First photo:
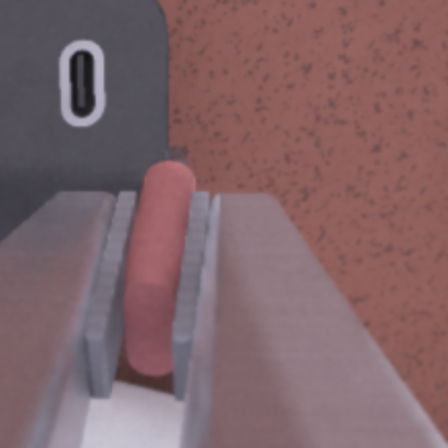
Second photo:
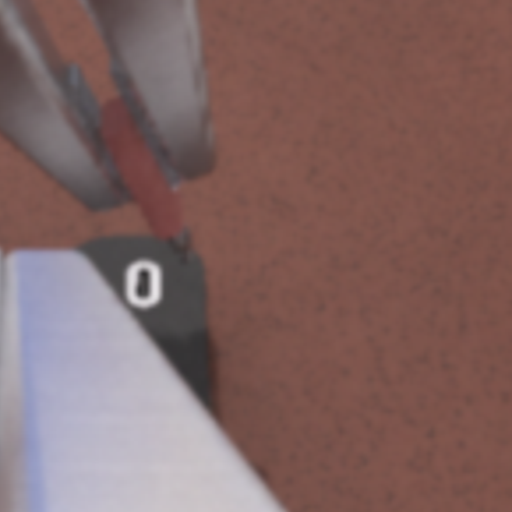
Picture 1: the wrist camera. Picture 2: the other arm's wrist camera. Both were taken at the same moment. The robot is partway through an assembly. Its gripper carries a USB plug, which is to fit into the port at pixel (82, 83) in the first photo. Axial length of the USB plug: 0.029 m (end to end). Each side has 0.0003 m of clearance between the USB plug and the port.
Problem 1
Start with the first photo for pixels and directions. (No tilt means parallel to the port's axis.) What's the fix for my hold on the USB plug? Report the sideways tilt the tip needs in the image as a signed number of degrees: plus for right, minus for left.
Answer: -23°

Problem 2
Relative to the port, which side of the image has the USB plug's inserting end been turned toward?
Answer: Right

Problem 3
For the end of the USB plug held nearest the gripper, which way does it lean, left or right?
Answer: left

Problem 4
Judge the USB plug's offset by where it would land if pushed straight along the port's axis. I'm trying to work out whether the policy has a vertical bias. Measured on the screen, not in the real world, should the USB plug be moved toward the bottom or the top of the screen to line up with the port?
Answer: Top

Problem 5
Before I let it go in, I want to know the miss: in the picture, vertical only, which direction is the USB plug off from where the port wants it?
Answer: Down

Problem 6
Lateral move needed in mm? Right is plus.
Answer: -7.1 mm

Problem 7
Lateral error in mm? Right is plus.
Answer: 7.1 mm
